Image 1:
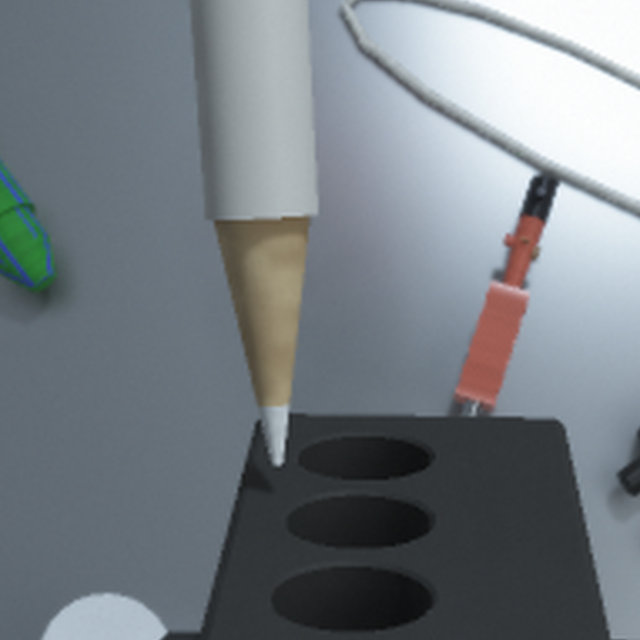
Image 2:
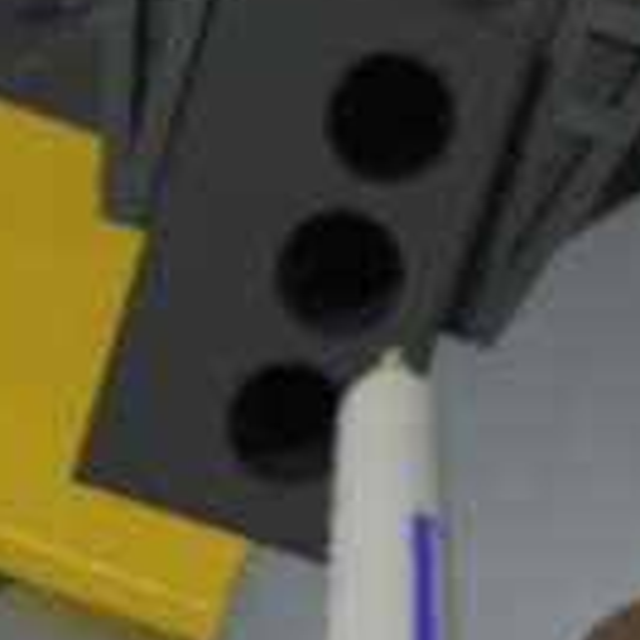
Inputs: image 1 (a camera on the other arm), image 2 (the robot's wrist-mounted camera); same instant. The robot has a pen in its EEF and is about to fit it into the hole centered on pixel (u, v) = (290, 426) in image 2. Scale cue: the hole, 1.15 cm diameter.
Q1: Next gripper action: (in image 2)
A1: Swing the pen's back end 11° up in the image, pivoting on its leading end. Move the pen 9 mm left and 7 mm down in the image. Then guide it straight in.
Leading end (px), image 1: x=277, y=464
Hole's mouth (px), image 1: x=364, y=455
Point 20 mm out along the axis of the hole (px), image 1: x=366, y=219
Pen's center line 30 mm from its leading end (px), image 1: x=252, y=67
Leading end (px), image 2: x=393, y=354
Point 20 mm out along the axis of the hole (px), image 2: x=280, y=456
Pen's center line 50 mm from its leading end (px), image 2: x=391, y=557
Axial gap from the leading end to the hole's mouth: 3 mm
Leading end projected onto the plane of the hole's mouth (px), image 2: x=393, y=351
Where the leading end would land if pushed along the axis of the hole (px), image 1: x=277, y=493
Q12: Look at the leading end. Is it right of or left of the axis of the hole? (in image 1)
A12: Left
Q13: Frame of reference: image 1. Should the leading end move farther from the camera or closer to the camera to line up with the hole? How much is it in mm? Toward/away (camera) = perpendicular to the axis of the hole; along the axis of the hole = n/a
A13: Farther, 9 mm
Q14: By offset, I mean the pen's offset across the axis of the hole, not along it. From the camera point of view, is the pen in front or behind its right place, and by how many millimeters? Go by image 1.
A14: In front, 9 mm
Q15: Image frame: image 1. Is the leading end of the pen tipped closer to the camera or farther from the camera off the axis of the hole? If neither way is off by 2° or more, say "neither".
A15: Closer
